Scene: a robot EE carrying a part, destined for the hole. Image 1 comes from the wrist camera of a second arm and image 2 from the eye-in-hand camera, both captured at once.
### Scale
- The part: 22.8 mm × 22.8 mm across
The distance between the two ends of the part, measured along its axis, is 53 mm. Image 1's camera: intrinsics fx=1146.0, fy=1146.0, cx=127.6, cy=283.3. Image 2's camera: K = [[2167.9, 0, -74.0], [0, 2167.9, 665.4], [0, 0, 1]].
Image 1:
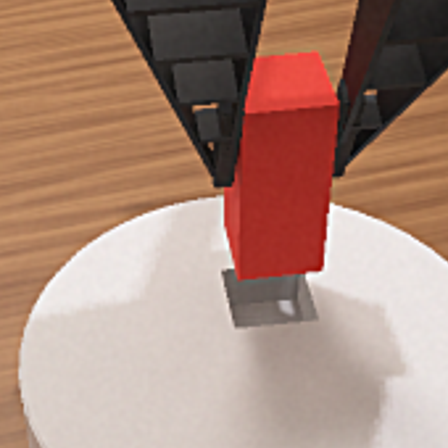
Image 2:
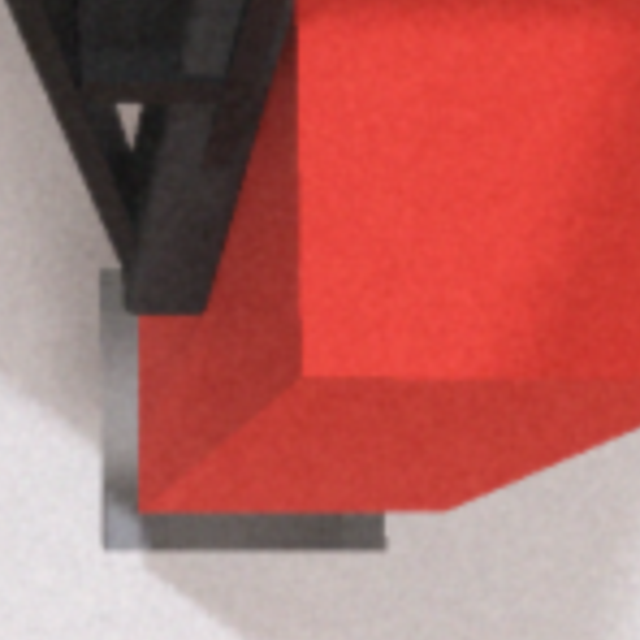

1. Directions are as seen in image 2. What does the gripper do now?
It's lined up and straight, so slide it straight in.
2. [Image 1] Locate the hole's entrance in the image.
(268,294)
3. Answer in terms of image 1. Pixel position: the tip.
(272,247)
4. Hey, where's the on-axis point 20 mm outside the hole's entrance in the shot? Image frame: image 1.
(272,242)
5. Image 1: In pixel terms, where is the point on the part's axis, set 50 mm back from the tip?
(280,93)
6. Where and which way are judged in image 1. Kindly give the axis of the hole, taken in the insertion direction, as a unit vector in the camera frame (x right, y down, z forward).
[0.04, 0.71, 0.70]
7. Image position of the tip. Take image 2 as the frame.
(289,361)
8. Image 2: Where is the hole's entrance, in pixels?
(242,409)
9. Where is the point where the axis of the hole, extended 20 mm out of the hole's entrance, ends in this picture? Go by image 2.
(294,360)
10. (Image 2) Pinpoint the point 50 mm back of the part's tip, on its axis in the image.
(502,171)
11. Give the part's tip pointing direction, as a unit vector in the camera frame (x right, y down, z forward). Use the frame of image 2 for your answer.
[-0.05, 0.06, 1.00]
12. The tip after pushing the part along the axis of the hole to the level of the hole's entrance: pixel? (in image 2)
(242,406)
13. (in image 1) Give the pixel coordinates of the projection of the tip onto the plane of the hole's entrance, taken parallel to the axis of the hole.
(268,295)
